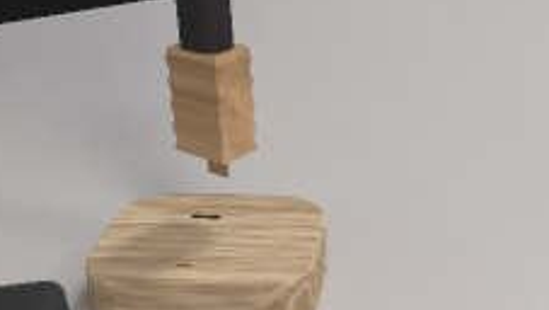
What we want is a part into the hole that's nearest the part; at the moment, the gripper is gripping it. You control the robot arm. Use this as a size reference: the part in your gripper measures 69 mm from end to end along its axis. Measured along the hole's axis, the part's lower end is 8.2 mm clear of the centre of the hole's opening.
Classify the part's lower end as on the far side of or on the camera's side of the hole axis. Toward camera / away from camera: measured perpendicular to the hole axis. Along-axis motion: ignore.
Far side
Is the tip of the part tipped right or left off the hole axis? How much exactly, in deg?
1° right
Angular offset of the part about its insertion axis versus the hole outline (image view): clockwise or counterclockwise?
clockwise
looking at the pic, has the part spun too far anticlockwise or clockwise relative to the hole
clockwise
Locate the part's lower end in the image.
(218, 174)
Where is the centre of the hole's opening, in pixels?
(206, 216)
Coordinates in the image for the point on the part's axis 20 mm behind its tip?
(210, 82)
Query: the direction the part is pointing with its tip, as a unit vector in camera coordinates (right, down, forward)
[0.02, 0.88, 0.47]
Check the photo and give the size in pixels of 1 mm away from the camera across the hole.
2.0
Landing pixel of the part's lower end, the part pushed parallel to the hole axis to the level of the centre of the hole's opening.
(221, 210)
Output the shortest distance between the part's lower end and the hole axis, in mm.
4.4
